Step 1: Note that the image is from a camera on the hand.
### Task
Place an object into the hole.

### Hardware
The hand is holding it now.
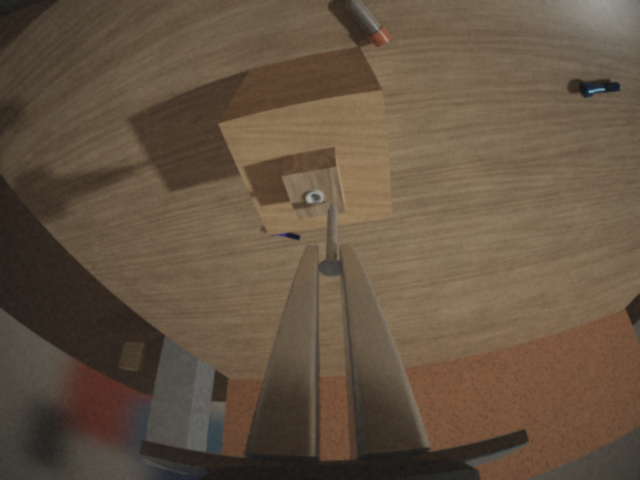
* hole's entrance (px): [314, 198]
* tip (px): [332, 203]
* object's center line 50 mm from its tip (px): [331, 262]
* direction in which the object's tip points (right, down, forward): [0.04, -0.68, 0.73]
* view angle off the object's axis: 36.5°

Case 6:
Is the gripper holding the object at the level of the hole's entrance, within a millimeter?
yes
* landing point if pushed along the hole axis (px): [332, 203]
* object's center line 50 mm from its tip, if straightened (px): [335, 268]

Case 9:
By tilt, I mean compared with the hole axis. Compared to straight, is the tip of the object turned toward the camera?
No

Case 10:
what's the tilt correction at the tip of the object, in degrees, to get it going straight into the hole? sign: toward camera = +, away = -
+5.4°

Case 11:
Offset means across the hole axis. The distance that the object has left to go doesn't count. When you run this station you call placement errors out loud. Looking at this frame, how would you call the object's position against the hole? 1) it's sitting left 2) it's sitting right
2

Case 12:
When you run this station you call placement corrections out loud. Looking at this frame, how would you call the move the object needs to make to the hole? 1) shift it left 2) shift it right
1

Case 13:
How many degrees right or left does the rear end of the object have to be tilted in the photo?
2.6° right.

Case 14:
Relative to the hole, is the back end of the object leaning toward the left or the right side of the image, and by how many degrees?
Toward the left side, 2.6 degrees

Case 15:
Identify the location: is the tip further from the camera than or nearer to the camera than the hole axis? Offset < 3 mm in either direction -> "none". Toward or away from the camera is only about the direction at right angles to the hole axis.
further

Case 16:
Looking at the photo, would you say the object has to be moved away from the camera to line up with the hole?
No
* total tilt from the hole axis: 6.0°
